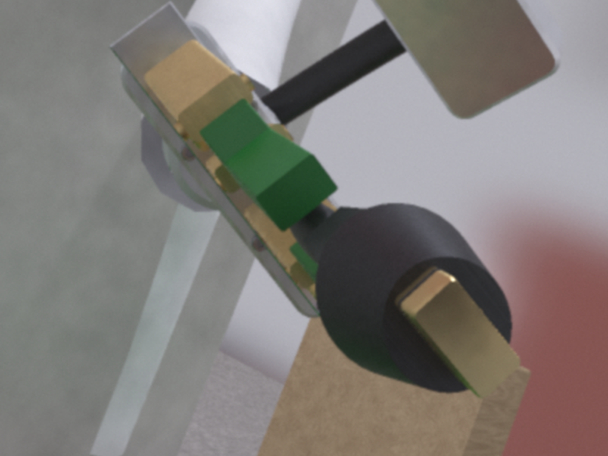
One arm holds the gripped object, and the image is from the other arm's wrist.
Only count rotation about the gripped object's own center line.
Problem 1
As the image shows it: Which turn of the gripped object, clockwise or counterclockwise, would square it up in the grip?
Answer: Clockwise
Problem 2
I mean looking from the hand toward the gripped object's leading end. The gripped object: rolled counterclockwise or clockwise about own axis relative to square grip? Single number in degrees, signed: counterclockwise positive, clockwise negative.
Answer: -2.6
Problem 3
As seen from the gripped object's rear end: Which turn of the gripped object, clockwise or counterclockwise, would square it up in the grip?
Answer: Counterclockwise
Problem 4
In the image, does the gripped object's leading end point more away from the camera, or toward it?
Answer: Toward
